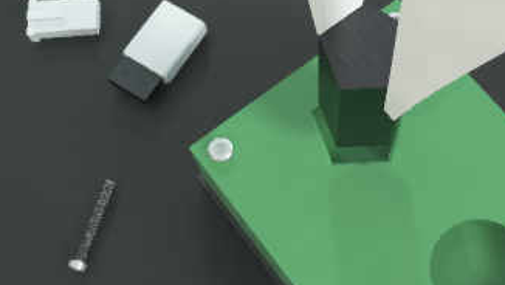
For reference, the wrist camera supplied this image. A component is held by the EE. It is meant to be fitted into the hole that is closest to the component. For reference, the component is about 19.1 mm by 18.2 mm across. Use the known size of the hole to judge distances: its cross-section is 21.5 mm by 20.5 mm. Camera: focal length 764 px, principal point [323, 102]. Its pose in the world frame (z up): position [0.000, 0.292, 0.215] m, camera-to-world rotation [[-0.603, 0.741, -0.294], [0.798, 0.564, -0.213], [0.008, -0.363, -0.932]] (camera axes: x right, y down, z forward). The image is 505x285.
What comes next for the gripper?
It's lined up and straight, so guide it straight in.

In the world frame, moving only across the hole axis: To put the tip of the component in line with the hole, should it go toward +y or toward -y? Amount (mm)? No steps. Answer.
0.0 mm

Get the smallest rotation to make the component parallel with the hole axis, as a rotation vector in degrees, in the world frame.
[0, 0, 0]

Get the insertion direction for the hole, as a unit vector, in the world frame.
[0.00, 0.00, -1.00]

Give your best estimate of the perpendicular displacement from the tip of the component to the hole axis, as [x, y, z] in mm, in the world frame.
[0.0, 0.0, 0.0]
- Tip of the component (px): [359, 113]
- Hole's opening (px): [357, 125]
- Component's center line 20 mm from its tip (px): [364, 79]
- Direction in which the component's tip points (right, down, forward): [-0.01, 0.36, 0.93]
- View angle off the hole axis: 20°
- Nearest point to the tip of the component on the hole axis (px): [359, 113]
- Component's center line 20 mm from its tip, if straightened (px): [364, 79]
